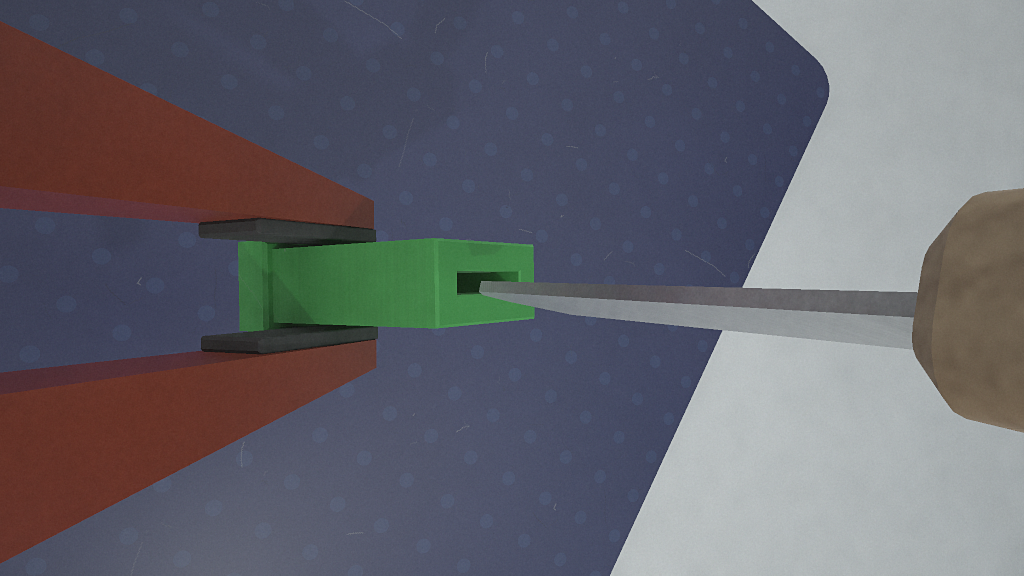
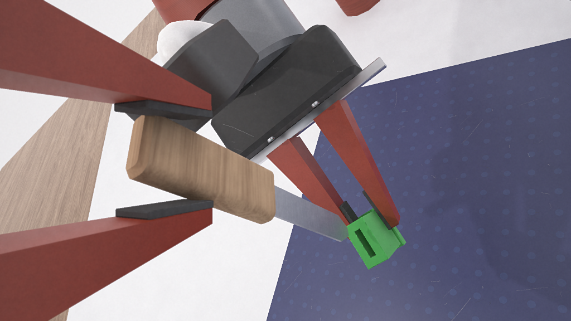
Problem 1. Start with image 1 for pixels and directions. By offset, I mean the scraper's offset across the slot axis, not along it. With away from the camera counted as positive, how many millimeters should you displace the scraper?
9 mm

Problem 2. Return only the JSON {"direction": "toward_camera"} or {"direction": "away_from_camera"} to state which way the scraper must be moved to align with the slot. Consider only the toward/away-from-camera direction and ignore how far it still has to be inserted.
{"direction": "away_from_camera"}

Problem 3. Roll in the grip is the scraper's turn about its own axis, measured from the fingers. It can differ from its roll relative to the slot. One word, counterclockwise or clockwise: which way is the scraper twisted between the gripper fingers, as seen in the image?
counterclockwise

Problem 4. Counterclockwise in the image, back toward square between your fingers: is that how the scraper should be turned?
No

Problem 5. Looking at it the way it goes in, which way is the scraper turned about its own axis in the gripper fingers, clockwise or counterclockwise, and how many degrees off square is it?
23° counterclockwise

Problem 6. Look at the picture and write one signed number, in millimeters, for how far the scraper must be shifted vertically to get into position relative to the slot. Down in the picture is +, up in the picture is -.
-2 mm

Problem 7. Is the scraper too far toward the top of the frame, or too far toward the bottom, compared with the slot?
Too far toward the bottom

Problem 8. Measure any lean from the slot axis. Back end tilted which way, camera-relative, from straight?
Toward the camera.

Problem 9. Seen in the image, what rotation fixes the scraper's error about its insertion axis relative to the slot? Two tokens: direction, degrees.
anticlockwise 14
